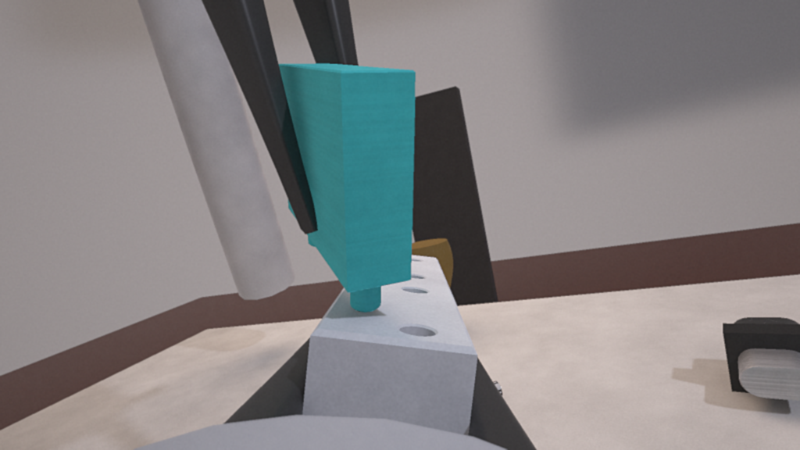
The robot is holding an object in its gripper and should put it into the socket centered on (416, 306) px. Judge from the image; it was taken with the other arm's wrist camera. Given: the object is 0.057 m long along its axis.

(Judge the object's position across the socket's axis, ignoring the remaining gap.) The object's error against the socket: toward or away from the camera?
Away

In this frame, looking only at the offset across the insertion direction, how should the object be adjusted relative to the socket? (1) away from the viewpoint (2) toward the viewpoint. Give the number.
2

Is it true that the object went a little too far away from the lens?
Yes

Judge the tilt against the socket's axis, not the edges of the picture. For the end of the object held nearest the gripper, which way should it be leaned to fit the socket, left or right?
right

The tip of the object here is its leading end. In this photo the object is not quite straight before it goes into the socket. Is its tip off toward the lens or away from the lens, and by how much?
Away from the lens, 16.5°

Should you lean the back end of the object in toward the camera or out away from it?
away

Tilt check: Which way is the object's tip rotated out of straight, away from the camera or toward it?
The tip is rotated 16.5° away from the camera.

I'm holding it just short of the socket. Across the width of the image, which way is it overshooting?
To the left.

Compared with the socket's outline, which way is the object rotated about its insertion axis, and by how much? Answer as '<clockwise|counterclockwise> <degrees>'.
counterclockwise 26.7

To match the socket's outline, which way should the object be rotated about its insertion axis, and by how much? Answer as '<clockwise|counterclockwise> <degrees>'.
clockwise 26.7

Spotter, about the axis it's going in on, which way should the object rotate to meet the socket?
Clockwise

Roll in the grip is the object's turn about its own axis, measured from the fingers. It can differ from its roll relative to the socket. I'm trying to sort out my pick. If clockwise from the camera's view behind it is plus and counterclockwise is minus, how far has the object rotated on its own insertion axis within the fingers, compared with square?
26.3°

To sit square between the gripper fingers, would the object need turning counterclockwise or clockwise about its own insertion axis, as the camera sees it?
Counterclockwise
